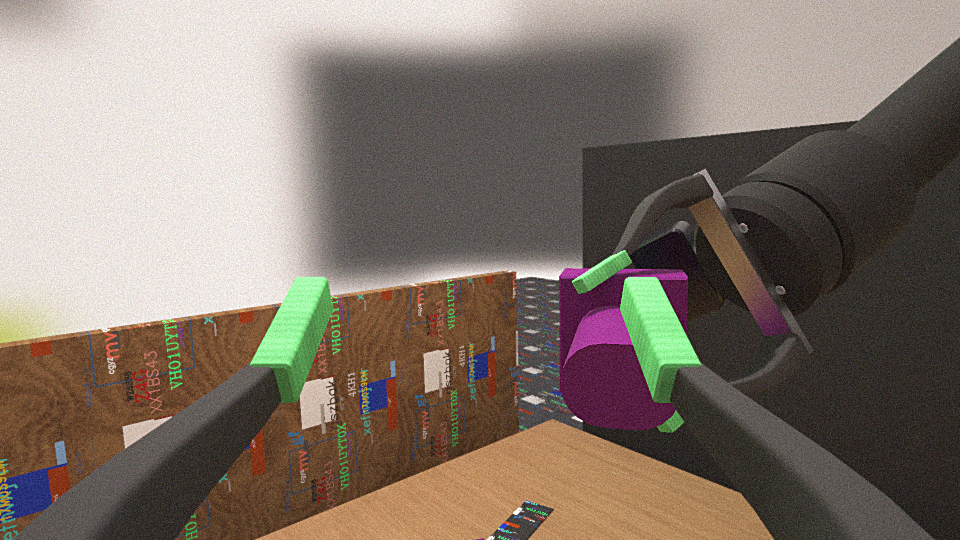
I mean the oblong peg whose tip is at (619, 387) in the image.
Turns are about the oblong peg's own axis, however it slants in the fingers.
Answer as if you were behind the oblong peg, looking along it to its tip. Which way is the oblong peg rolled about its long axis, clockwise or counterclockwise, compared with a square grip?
counterclockwise

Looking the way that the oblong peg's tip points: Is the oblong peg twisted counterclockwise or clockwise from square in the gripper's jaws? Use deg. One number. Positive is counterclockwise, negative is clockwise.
30.2

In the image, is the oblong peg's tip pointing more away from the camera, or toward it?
toward
